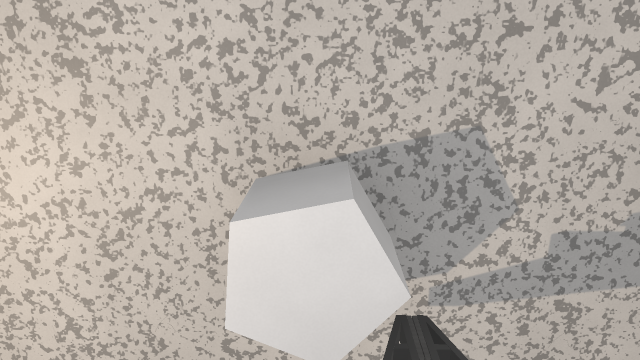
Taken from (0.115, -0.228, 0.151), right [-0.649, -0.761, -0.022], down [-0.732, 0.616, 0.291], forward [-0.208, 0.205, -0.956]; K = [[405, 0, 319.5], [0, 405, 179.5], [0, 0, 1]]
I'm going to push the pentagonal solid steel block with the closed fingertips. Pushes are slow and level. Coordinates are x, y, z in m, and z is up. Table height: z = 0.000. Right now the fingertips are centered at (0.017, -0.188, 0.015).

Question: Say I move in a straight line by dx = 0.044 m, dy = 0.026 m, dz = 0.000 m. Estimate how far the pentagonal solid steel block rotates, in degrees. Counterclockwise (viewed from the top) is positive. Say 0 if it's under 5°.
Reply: -46
